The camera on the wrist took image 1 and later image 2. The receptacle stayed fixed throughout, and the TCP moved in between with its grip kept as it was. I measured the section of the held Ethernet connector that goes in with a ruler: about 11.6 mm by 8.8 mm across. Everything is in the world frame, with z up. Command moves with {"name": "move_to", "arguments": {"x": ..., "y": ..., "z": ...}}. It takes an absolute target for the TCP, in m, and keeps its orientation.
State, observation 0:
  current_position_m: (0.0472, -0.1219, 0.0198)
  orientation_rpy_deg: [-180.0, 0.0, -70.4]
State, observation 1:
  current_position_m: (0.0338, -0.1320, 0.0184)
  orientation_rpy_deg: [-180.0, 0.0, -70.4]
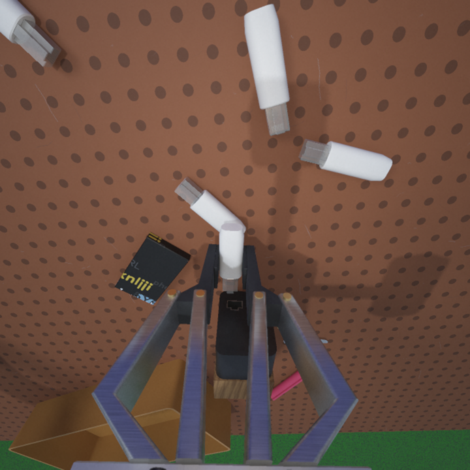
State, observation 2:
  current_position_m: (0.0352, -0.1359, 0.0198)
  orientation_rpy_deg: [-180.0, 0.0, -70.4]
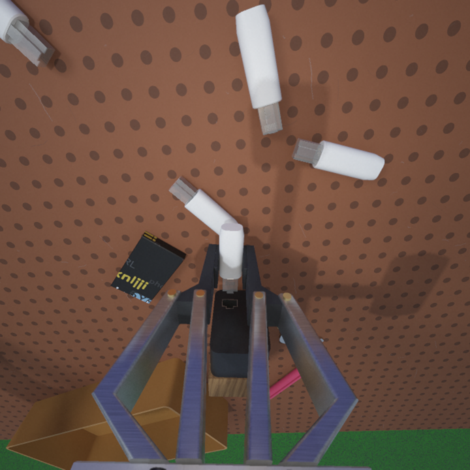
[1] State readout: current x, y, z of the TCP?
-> (0.0352, -0.1359, 0.0198)
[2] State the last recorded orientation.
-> [-180.0, 0.0, -70.4]
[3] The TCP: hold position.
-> {"name": "move_to", "arguments": {"x": 0.0352, "y": -0.1359, "z": 0.0198}}
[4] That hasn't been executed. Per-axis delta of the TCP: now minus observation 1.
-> (0.0014, -0.0039, 0.0014)
